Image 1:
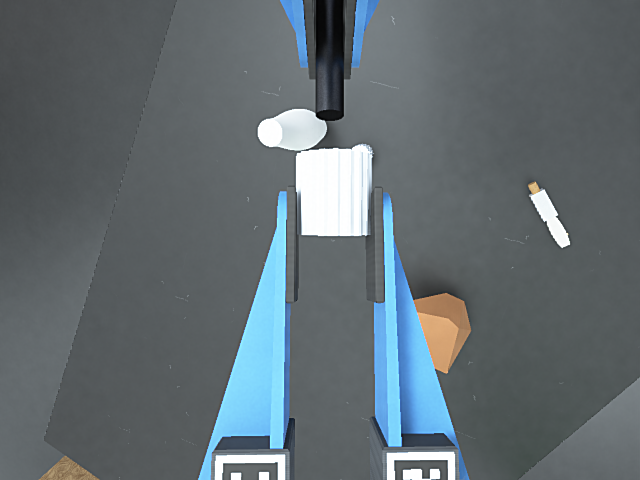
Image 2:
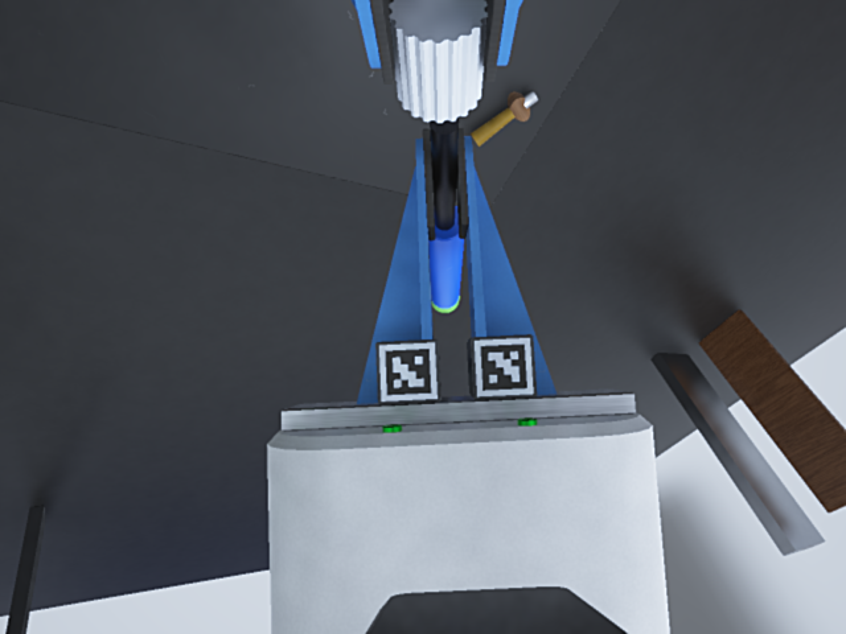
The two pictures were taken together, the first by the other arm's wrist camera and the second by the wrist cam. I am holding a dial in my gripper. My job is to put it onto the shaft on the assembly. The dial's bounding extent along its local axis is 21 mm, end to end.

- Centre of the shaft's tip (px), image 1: (329, 115)
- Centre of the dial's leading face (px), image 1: (333, 156)
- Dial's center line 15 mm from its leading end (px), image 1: (333, 213)
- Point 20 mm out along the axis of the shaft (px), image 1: (329, 190)
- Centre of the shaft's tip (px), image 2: (444, 121)
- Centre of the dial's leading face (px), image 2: (439, 90)
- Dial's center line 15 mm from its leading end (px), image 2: (438, 32)
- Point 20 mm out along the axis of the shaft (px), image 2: (444, 63)
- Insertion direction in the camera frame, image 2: [0.02, 0.26, 0.97]
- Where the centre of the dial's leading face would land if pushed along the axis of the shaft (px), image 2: (439, 118)
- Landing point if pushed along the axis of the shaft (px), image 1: (333, 116)

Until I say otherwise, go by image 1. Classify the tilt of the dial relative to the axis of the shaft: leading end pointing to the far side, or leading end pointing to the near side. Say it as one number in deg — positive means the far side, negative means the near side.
-7

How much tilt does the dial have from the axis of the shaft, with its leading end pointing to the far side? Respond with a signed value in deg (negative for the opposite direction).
-7

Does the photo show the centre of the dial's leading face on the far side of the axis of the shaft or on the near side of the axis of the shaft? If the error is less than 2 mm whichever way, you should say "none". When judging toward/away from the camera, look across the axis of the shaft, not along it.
none

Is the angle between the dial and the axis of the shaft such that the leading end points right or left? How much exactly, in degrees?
0 degrees
